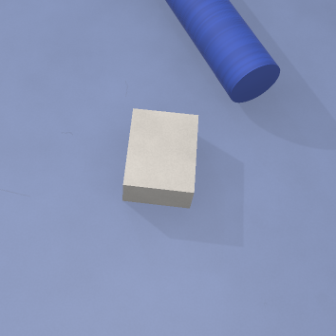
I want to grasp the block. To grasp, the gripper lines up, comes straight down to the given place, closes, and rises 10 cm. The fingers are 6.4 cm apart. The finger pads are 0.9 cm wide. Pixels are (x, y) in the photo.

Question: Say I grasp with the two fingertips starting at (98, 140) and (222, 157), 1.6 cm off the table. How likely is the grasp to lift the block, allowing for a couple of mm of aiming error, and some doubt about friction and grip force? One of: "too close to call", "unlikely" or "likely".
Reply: too close to call
